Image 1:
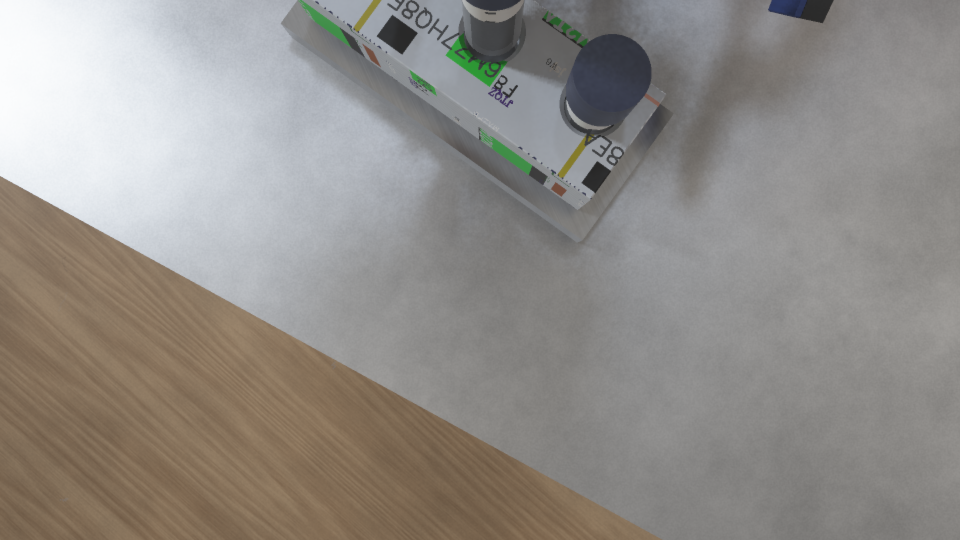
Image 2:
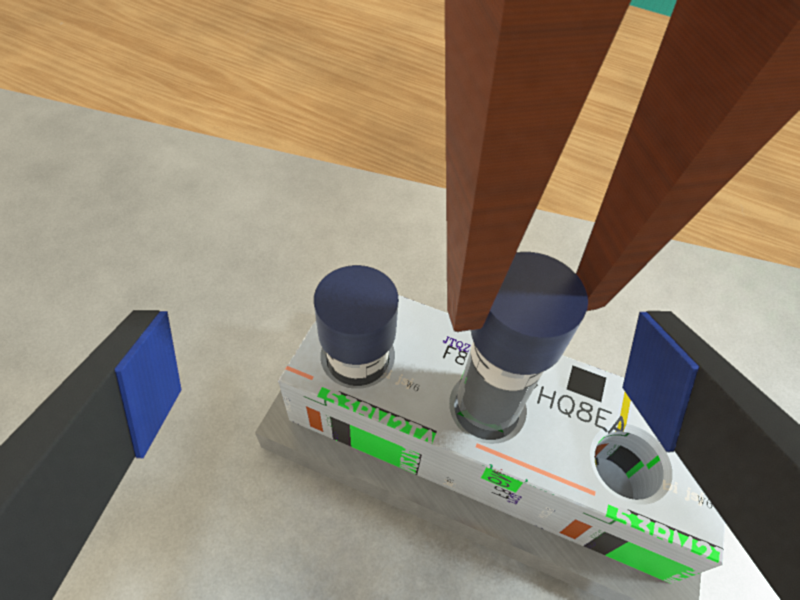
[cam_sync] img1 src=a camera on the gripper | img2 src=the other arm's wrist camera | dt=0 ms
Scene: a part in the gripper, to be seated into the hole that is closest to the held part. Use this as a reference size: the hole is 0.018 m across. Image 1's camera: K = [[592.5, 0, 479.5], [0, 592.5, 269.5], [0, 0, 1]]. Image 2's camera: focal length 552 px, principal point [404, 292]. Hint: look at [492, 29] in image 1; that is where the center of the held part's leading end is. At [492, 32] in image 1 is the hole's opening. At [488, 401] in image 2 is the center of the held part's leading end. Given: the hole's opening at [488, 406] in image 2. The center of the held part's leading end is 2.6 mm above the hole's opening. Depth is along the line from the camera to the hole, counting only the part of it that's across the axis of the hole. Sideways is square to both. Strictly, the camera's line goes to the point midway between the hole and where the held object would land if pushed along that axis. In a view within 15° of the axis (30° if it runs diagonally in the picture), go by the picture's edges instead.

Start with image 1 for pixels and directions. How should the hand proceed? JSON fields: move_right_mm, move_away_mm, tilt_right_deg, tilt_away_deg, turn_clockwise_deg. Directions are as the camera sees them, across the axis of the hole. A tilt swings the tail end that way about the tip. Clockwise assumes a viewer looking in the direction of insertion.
{"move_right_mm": -0.2, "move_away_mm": 0.2, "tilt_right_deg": 0, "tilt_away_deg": 0, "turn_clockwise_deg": 0}

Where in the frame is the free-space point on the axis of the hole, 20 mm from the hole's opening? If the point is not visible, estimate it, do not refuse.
[492, 2]

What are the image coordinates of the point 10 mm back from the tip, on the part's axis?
[492, 14]

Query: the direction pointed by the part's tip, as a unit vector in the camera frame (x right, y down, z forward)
[0.02, 0.02, 1.00]

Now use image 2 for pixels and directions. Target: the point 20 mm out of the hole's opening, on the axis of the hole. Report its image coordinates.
[502, 371]

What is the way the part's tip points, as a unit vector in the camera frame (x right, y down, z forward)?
[-0.06, 0.59, 0.81]

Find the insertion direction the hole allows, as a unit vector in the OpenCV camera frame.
[-0.05, 0.59, 0.81]

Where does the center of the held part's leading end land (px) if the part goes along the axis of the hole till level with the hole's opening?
[487, 405]

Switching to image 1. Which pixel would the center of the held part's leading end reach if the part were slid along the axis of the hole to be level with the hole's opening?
[492, 33]
